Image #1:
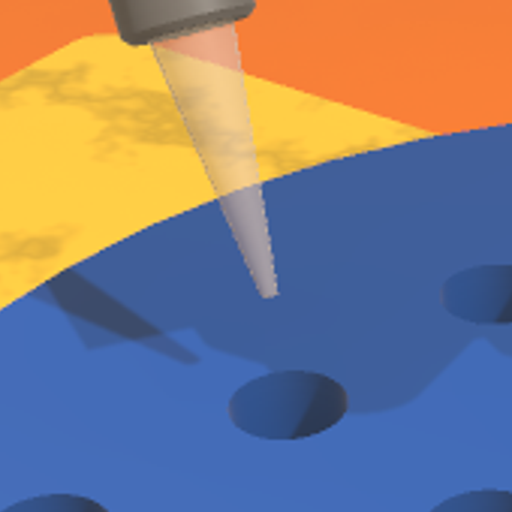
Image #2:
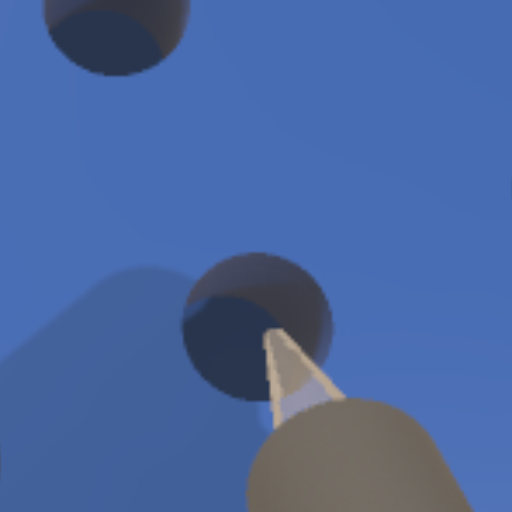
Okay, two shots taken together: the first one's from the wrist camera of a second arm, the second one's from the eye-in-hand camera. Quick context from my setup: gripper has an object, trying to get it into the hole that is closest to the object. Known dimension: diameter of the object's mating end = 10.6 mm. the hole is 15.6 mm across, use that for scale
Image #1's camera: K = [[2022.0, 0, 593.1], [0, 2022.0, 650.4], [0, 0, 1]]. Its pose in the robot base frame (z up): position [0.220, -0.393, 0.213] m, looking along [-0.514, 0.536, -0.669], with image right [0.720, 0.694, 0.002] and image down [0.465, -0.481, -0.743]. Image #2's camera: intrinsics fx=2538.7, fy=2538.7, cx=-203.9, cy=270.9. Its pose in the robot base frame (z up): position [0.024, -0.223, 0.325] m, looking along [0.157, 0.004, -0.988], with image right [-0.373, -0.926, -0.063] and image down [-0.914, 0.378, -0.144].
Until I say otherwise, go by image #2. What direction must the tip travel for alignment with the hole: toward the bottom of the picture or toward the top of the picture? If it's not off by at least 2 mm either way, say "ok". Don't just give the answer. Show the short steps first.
Tip at [275, 338], hole at [257, 326]
Gap along the axis ≈ 14.7 mm
Pushed straight in, it lands at [257, 354]
Its miss has a component of 27.9 px toward the bottom of the picture
Scale that way ≈ 9.6 px/mm
Offset = 27.9 / 9.6 = 2.9 mm
So: Up

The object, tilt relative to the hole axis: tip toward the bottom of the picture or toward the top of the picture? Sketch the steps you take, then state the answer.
Tip at [275, 338]
30 mm back along its center line: [336, 469]
If it were straight, that would be at [318, 296]
The difference has a component of 168.0 px toward the bottom of the picture
At about 11.53 px/mm, that's 168.0 / 11.53 = 14.6 mm
Its tail end leans asin(14.6 / 30) = 29° that way, so its tip points toward the top of the picture
So: Up

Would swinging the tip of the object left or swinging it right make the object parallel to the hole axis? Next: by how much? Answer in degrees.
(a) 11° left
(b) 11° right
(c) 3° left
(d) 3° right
d
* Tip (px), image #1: [269, 296]
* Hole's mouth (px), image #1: [288, 404]
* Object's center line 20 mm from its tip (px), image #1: [222, 137]
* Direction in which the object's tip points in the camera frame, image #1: [0.25, 0.93, 0.27]
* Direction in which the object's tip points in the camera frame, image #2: [0.00, -0.35, 0.94]
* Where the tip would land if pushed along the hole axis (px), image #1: [281, 392]

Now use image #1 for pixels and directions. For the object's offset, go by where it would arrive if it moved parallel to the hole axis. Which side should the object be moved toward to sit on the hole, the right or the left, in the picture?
right
